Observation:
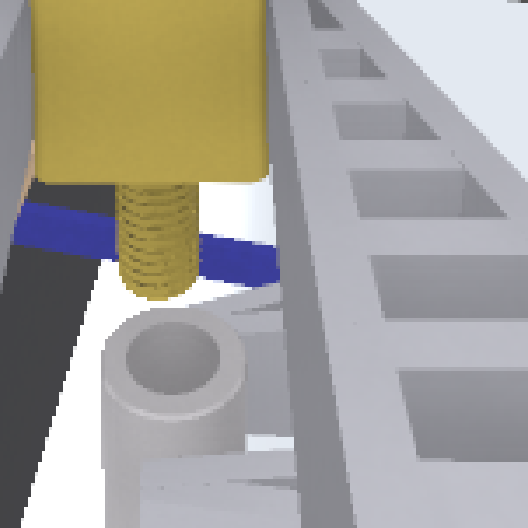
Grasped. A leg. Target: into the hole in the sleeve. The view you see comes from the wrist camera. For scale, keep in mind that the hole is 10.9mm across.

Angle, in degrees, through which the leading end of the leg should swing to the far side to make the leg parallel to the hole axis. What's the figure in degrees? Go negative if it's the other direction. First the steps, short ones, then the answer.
If it were straight, the leg would be seen about 50° from end-on
It's seen about 48° from end-on
Its back end leans 50 - 48 = 2° to the near side, so its leading end points to the far side
Answer: -2
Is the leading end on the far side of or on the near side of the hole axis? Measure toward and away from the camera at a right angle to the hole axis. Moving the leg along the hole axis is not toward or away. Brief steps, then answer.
Leading end at (159, 272), hole at (173, 356)
Gap along the axis ≈ 5.8 mm
Pushed straight in, it lands at (159, 312)
Its miss has a component of 44.2 px to the far side
Scale that way ≈ 6.34 px/mm
Offset = 44.2 / 6.34 = 7.0 mm
Answer: far side
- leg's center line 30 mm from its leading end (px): (154, 54)
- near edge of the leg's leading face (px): (159, 302)
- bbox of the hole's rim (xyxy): [126, 322, 220, 394]
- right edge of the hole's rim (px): (220, 355)
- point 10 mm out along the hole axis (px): (172, 284)
